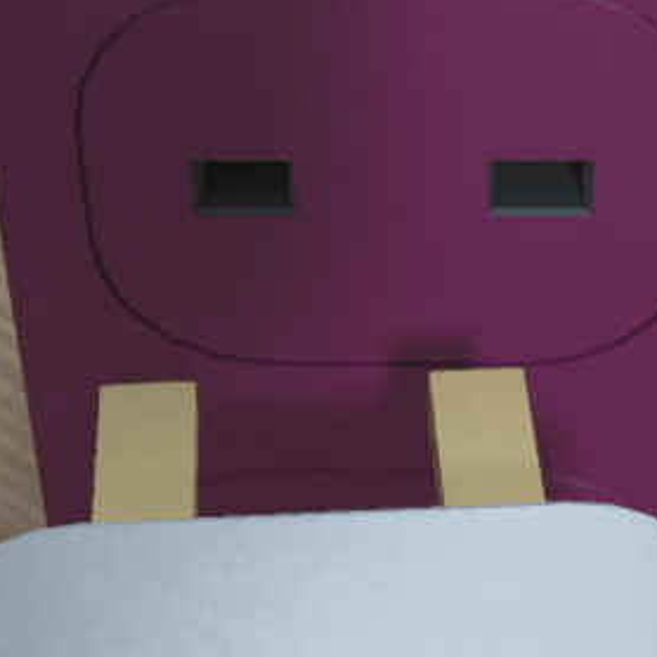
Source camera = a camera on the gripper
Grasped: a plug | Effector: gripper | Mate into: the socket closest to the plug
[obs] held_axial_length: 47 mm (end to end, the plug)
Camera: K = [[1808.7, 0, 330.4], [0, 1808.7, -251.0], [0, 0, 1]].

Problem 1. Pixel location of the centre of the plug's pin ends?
[312, 389]
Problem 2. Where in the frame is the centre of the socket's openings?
[391, 187]
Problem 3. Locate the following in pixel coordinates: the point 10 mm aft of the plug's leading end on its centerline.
[319, 524]
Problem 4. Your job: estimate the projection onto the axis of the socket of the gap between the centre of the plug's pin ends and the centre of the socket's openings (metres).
0.0151
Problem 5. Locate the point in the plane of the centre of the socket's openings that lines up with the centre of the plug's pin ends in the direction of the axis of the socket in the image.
[322, 231]
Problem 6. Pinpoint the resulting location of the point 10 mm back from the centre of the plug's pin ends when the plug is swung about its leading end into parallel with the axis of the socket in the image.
[304, 514]
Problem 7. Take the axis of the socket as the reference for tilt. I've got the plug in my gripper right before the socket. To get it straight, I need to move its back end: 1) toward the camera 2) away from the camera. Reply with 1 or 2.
1
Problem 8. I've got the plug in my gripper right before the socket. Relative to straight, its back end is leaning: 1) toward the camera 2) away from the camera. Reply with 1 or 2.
2
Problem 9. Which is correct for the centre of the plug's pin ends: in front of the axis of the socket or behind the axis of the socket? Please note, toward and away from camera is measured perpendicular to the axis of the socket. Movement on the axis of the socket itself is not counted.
behind
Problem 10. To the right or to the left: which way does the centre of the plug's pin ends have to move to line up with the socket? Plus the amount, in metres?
0.0050 m right
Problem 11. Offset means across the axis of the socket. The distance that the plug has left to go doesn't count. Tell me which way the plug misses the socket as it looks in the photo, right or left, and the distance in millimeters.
Left, 5.0 millimeters
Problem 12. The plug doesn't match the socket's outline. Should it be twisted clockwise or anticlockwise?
anticlockwise
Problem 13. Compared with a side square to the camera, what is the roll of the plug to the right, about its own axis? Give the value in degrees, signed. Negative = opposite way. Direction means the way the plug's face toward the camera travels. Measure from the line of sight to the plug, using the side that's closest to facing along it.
1.7
